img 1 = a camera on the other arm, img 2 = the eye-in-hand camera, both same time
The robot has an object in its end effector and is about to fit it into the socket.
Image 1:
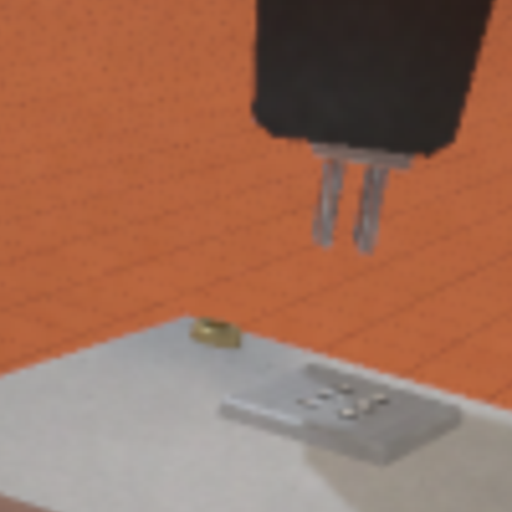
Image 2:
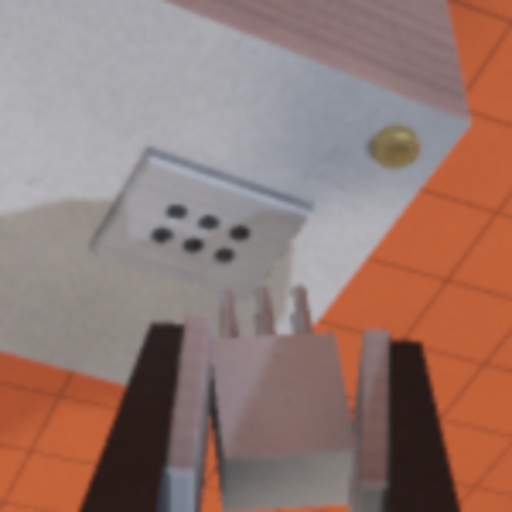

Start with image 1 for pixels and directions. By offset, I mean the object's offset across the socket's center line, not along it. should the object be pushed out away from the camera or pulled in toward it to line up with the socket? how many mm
pulled in toward the camera, 5 mm
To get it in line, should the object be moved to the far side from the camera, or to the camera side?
To the camera side, 5 mm.
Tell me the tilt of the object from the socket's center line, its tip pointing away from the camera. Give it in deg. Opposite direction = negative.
-3
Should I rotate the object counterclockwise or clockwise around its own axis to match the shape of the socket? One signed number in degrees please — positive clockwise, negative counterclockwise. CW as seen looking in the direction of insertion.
25
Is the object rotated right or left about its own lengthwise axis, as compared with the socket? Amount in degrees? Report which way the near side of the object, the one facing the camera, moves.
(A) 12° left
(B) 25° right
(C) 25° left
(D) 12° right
B
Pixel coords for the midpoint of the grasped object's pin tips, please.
(341, 242)
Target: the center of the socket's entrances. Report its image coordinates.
(346, 401)
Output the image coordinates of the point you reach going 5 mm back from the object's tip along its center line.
(352, 183)
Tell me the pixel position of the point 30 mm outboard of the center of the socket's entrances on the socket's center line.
(420, 43)
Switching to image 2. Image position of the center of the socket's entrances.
(201, 235)
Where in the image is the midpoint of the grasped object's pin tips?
(261, 304)
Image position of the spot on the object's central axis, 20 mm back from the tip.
(286, 469)
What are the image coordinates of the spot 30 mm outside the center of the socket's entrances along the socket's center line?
(212, 473)
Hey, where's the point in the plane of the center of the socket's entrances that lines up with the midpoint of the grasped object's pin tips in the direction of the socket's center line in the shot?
(255, 217)
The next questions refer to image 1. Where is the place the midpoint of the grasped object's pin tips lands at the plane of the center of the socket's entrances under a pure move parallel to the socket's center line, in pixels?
(314, 378)
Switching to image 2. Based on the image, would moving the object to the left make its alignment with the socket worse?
No
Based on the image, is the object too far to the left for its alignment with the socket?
No
